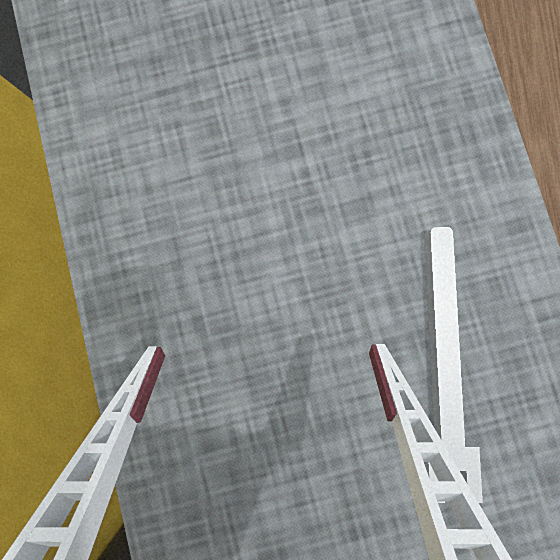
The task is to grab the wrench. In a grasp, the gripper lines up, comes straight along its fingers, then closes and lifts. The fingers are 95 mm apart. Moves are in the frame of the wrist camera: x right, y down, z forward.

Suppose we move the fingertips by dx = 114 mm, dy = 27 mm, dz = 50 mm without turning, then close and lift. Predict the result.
It's held firmly, and lifts cleanly.

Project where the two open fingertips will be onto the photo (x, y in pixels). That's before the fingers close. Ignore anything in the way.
[373, 372] and [523, 371]

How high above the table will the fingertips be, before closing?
7 mm
